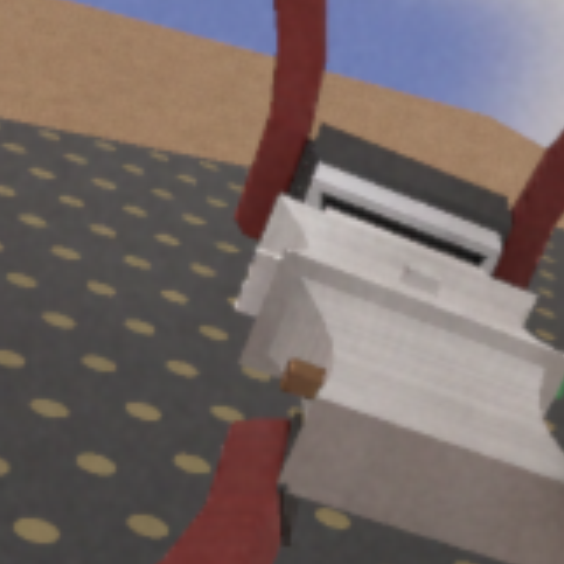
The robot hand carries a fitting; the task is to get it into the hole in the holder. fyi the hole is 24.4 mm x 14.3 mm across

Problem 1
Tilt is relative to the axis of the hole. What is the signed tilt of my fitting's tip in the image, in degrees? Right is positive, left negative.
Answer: -7.6°

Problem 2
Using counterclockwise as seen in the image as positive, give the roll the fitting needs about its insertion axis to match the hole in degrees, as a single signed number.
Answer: 2.2
